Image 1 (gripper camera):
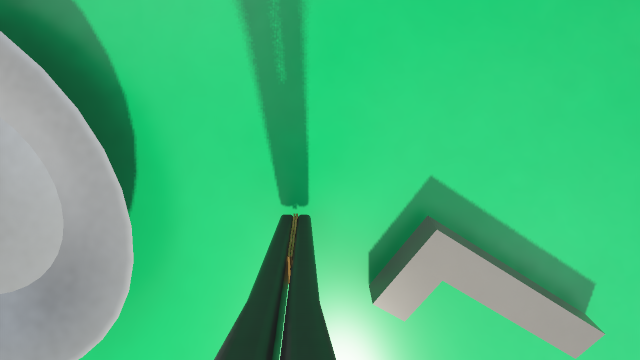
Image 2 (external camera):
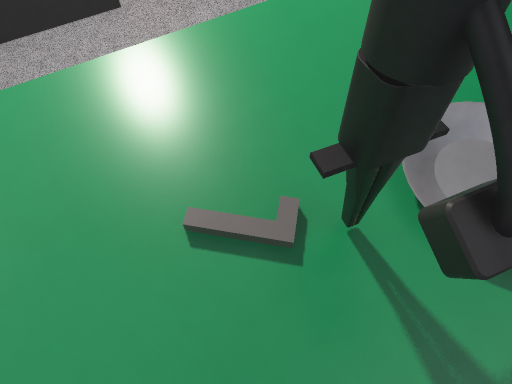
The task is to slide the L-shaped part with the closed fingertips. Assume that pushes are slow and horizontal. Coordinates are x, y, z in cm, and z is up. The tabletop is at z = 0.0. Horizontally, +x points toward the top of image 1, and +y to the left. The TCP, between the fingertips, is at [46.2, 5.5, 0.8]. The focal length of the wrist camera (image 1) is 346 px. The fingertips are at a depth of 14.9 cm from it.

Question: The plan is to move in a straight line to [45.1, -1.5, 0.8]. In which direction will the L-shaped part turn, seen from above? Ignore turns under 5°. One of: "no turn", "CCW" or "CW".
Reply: CW

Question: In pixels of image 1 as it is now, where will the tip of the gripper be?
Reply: [454, 248]

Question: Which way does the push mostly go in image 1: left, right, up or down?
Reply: right
